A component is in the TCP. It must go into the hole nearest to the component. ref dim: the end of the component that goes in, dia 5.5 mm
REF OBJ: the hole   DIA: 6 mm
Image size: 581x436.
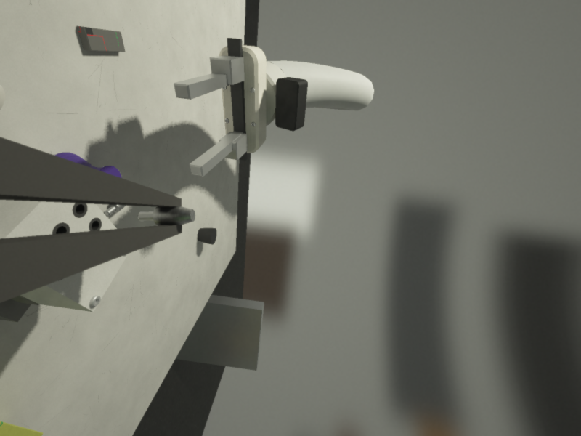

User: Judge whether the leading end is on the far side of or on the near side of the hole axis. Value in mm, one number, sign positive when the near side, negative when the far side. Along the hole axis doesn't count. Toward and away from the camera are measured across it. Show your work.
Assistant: Leading end at (139, 216), hole at (80, 209)
Gap along the axis ≈ 32.1 mm
Pushed straight in, it lands at (86, 209)
Its miss has a component of 6.0 px to the far side
Scale that way ≈ 1.47 px/mm
Offset = 6.0 / 1.47 = 4.1 mm
Answer: -4.1

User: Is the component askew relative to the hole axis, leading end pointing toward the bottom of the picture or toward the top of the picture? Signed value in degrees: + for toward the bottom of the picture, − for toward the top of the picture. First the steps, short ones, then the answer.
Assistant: Leading end at (139, 216)
30 mm back along its center line: (190, 215)
If it were straight, that would be at (189, 223)
The difference has a component of 7.7 px toward the top of the picture
At about 1.71 px/mm, that's 7.7 / 1.71 = 4.5 mm
Its rear end leans asin(4.5 / 30) = 9° that way, so its leading end points toward the bottom of the picture
Answer: +9

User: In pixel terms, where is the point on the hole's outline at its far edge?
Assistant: (84, 209)

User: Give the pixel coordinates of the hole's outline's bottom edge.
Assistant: (79, 214)
